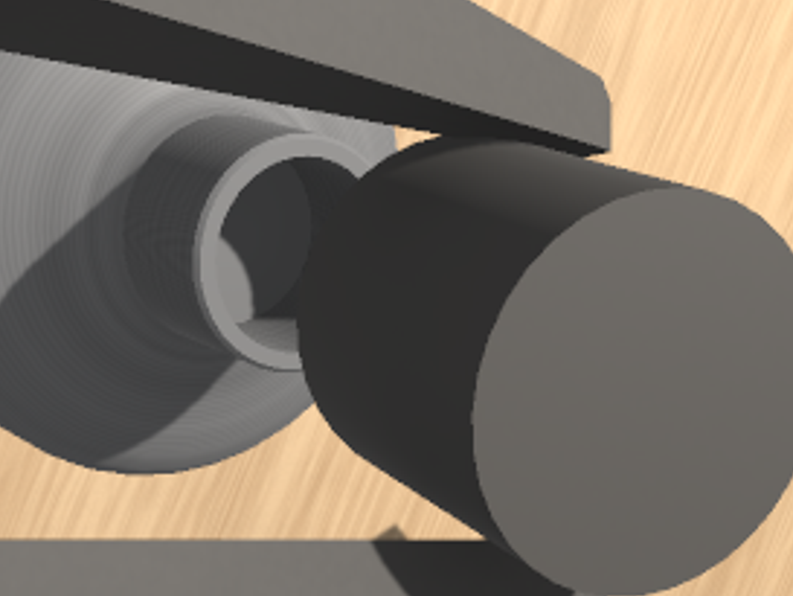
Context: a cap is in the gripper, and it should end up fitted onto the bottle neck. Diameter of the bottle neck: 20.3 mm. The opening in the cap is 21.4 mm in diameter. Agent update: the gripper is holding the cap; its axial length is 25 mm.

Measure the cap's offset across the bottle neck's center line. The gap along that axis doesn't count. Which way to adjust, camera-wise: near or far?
Far.
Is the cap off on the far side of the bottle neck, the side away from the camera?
No
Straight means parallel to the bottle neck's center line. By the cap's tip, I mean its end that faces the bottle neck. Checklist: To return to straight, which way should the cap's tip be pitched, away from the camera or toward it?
The tip should be pitched 10° toward the camera.
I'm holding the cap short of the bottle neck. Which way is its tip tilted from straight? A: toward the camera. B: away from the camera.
B
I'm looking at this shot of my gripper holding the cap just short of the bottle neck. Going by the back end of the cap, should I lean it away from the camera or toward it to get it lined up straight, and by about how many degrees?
Away from the camera, 10°
